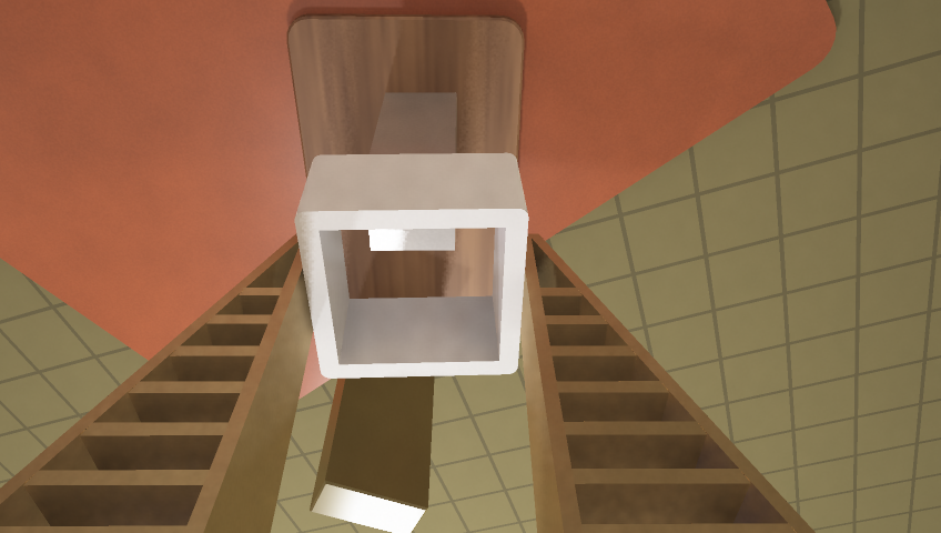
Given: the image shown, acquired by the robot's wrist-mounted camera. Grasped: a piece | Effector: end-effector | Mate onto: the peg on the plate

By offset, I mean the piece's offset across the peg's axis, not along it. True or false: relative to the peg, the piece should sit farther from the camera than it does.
True
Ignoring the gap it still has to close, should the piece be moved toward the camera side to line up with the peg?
No
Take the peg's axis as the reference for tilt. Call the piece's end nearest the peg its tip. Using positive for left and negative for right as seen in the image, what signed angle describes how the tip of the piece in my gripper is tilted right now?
2.1°
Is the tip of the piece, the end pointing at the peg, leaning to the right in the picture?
No
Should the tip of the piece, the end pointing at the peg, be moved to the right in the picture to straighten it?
Yes
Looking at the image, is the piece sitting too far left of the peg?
No
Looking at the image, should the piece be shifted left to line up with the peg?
Yes
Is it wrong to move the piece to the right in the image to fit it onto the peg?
Yes
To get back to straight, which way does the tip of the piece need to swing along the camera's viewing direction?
Away from the camera
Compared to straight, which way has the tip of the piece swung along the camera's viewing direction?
Toward the camera
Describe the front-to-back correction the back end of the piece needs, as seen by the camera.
Leaning toward the camera
